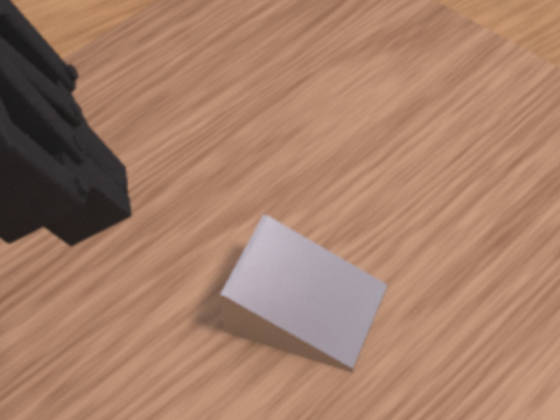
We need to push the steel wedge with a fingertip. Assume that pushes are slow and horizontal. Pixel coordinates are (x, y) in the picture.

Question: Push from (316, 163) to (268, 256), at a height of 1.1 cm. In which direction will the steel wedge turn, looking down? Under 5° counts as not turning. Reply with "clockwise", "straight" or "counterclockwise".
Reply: counterclockwise

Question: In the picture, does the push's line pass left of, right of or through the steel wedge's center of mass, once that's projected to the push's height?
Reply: Left of it

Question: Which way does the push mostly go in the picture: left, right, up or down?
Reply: down
